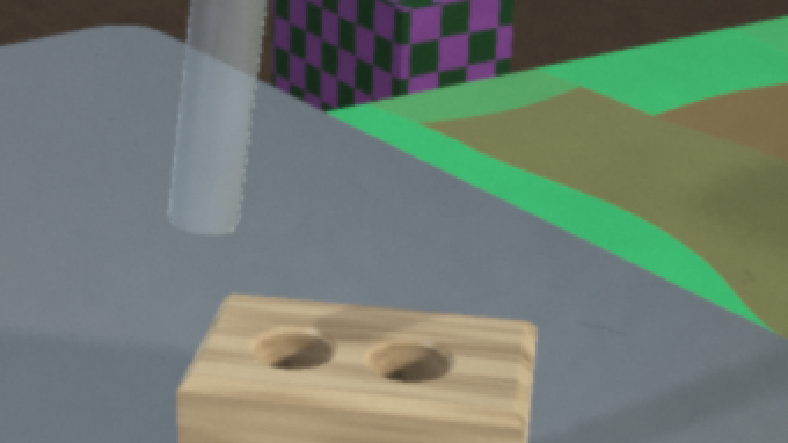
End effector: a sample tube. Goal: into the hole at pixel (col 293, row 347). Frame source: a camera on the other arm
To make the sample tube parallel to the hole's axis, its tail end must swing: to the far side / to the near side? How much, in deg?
Near side, 7.2 degrees
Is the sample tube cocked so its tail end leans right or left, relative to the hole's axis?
Right
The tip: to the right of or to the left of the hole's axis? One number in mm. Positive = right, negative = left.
-12.4
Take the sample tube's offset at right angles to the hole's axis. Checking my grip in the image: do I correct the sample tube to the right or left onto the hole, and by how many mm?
Right, 12.4 mm
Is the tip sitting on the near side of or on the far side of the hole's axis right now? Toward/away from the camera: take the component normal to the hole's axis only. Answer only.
Near side
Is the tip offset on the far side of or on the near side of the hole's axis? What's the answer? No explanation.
Near side
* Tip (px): (202, 224)
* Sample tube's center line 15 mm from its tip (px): (215, 116)
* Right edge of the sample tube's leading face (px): (234, 228)
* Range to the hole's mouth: 21.7 cm
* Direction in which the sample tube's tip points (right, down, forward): [-0.09, 0.93, 0.34]
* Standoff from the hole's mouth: 22.1 mm
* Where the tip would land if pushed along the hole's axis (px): (206, 367)
